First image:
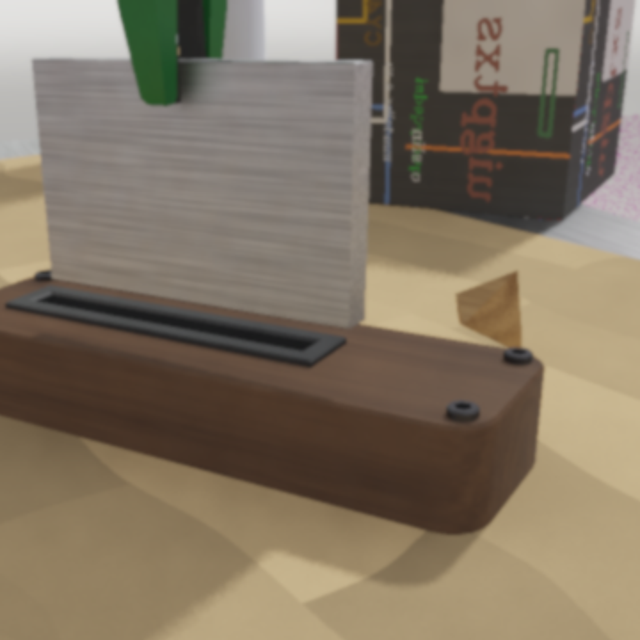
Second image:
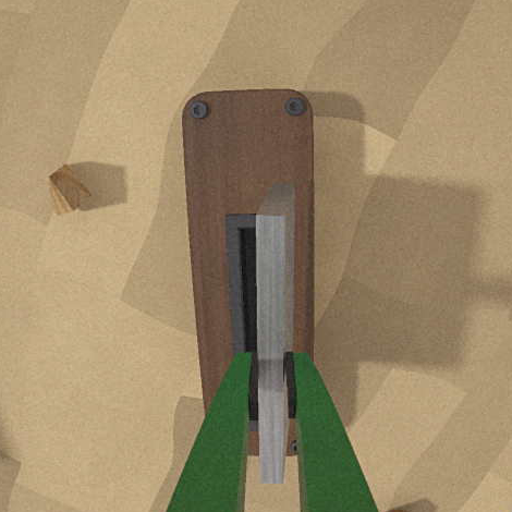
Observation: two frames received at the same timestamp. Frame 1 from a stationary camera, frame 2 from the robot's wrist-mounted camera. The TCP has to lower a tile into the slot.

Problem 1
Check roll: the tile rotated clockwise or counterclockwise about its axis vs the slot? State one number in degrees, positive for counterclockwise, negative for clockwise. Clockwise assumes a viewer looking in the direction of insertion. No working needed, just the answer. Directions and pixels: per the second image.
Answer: -1.4

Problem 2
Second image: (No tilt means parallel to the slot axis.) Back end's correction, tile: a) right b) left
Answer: a

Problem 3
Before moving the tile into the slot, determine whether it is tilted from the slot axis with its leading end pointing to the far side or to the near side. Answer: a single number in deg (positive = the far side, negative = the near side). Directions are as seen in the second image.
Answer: -0.9

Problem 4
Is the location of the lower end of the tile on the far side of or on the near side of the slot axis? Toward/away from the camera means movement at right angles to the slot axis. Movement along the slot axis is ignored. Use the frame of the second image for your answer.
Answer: near side

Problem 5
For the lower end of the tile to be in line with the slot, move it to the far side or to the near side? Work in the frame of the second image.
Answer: far side
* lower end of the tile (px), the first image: (195, 298)
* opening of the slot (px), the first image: (164, 318)
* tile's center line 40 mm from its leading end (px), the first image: (187, 77)
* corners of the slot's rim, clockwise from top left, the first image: (32, 299), (51, 291), (317, 339), (301, 349)
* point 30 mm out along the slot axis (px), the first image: (154, 174)
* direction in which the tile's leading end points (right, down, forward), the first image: [0.01, 0.93, 0.38]
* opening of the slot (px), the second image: (254, 332)
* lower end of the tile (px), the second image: (283, 298)
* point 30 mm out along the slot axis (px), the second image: (246, 377)
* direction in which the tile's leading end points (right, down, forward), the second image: [0.09, -0.38, 0.92]
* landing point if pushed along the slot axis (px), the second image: (284, 287)
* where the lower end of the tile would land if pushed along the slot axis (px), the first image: (198, 345)
